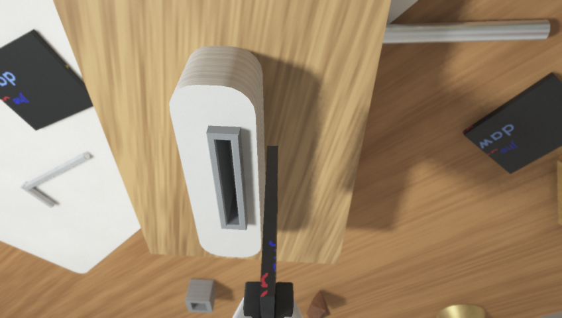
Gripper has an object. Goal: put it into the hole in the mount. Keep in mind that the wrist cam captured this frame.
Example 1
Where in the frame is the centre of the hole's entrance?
[228, 187]
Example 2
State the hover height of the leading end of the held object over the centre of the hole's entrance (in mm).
5.5 mm
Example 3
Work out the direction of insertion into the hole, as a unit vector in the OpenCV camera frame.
[0.06, -0.69, 0.72]
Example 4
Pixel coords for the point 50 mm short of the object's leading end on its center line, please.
[268, 315]
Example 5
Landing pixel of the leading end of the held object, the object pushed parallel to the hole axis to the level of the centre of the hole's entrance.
[273, 179]
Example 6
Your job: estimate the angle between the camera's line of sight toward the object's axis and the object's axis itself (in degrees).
52°
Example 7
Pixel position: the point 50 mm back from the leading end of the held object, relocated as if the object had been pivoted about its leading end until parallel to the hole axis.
[261, 310]
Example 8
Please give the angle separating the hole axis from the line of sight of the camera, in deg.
49°
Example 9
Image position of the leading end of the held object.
[272, 189]
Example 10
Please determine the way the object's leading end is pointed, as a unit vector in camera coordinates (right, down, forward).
[0.01, -0.74, 0.67]
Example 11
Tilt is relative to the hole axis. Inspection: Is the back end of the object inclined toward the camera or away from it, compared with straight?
The back end is inclined 4° away from the camera.
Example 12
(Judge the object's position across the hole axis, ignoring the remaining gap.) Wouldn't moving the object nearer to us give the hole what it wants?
No
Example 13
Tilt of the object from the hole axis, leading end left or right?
Left
